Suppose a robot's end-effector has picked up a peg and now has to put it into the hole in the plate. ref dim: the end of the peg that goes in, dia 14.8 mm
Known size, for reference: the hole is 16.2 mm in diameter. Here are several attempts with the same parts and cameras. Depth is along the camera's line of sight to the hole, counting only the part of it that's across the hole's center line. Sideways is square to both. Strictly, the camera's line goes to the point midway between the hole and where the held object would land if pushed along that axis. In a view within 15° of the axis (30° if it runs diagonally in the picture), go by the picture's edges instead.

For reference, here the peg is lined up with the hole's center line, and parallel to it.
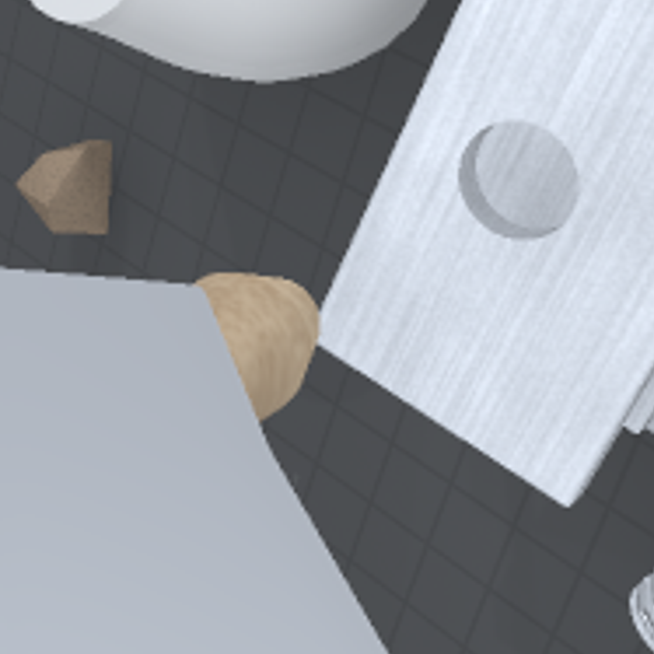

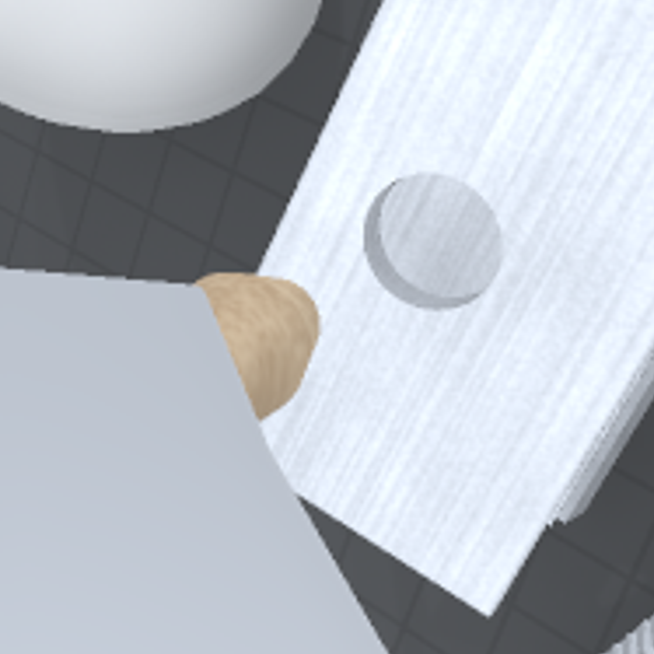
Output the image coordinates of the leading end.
(282, 318)

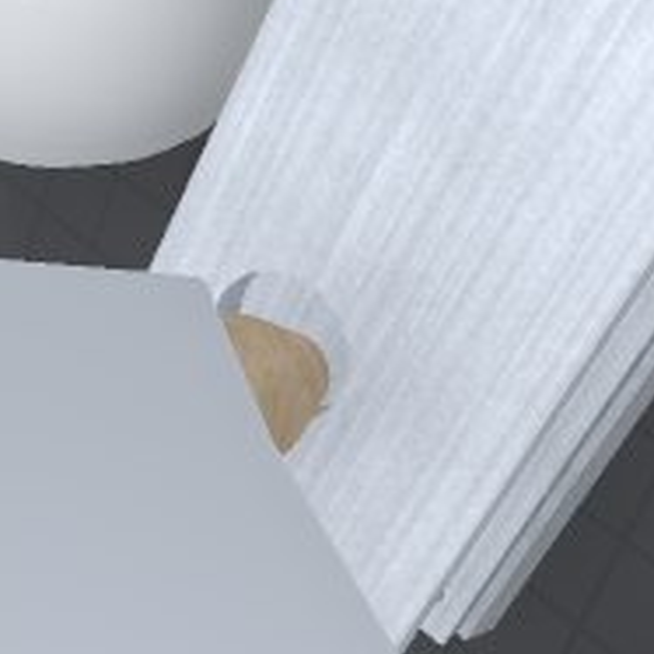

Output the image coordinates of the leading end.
(292, 372)

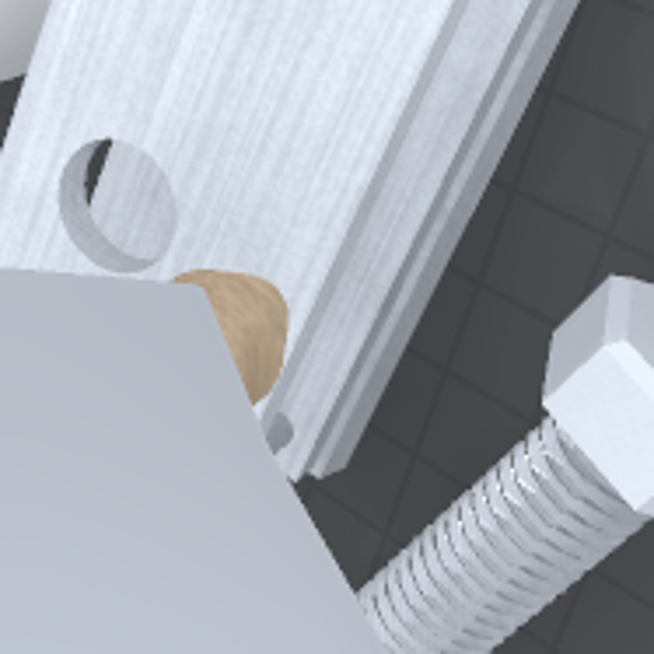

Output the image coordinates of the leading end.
(250, 313)
